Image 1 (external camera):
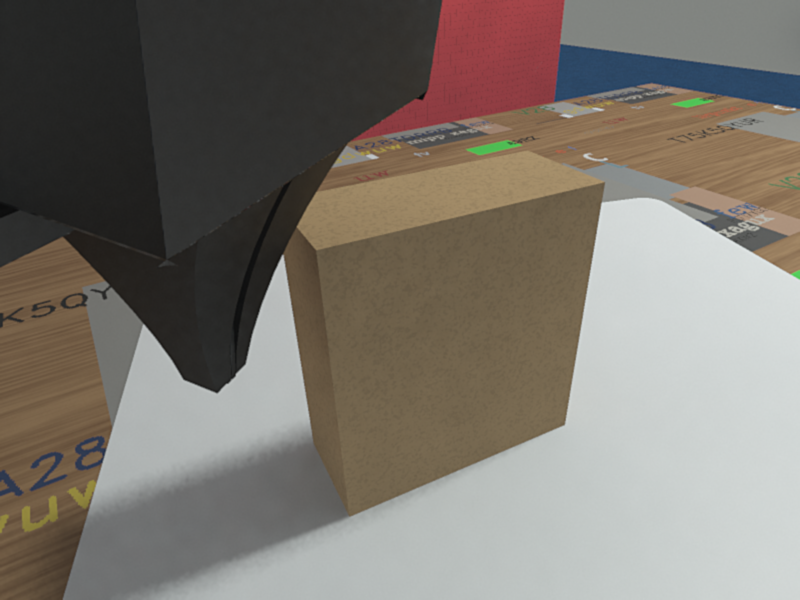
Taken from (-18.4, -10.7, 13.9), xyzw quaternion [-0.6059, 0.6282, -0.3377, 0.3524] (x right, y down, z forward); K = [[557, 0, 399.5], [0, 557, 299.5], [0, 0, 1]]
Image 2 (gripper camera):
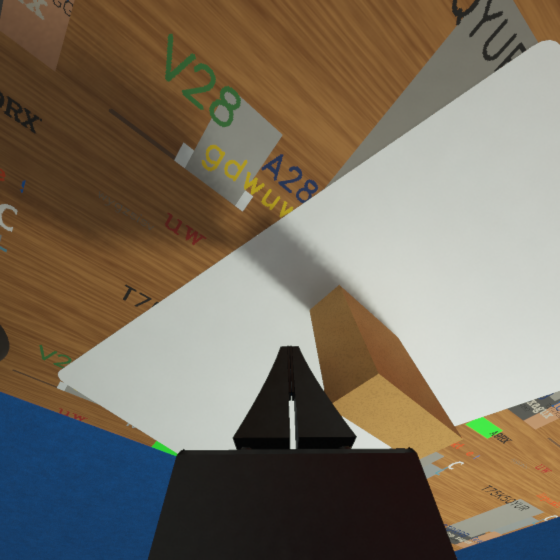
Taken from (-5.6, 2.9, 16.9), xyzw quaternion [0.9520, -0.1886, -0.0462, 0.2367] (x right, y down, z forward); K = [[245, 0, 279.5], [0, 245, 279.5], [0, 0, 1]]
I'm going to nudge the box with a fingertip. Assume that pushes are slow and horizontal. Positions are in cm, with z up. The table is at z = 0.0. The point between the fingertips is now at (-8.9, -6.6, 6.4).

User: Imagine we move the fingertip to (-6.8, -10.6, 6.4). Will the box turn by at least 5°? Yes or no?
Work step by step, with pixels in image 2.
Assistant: The push goes from (289, 349) to (344, 383).
In image 2, it goes mostly right.
The center of mass is at (372, 363). Projected to the push's height, it's at (382, 387).
The push's line passes below the center of mass.
Pushing right, below the center of mass, turns it counterclockwise.
Answer: Yes

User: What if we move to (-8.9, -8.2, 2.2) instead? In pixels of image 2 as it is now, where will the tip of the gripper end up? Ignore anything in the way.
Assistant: (295, 325)

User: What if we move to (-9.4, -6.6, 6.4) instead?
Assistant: (282, 351)
